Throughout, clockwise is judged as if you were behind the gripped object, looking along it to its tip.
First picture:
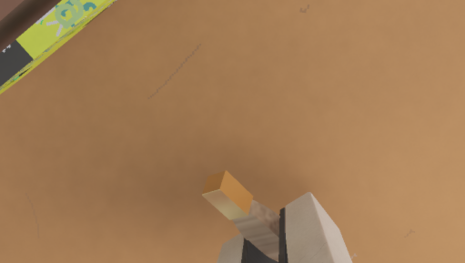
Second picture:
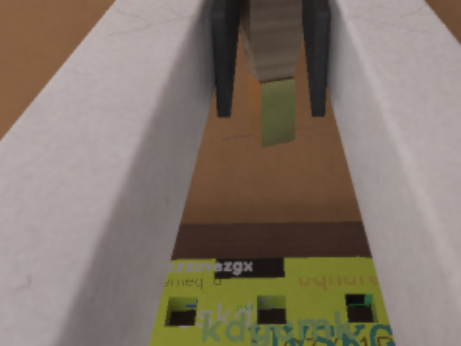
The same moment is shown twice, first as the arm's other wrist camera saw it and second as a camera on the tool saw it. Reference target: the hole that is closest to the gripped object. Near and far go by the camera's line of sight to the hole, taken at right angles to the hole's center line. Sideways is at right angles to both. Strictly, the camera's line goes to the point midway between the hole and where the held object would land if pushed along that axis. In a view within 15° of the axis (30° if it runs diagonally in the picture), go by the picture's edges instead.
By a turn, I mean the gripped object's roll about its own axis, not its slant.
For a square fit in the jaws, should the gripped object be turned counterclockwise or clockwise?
clockwise

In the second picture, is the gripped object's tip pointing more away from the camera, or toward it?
away
